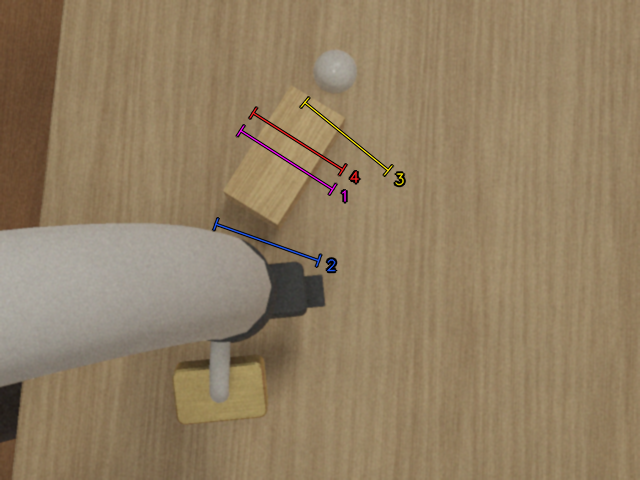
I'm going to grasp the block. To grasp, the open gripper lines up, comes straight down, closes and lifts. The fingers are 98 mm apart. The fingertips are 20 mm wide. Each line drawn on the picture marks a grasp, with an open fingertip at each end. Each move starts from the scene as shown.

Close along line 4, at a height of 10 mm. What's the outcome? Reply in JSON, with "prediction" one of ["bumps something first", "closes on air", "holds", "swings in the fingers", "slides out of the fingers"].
{"prediction": "holds"}

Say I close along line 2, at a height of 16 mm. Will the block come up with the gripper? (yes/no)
no

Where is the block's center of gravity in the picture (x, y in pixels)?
[285, 159]

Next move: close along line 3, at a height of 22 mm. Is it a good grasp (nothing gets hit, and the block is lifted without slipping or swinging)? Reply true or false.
false
